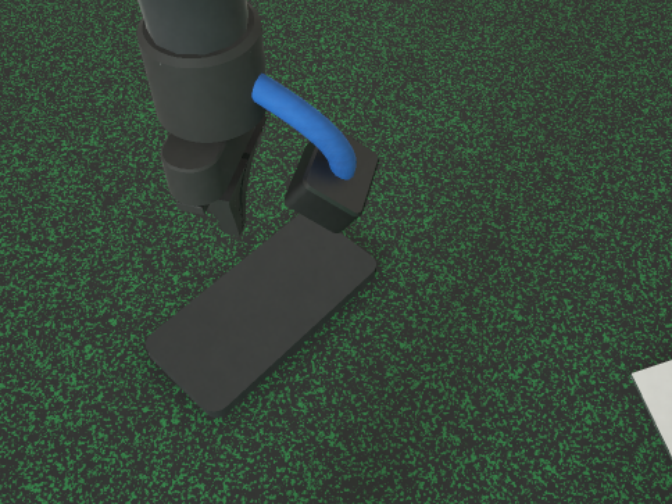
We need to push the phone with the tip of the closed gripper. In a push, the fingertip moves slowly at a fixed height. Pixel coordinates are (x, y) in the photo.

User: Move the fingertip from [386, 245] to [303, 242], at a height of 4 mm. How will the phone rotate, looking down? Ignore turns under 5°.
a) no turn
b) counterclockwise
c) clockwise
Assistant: b
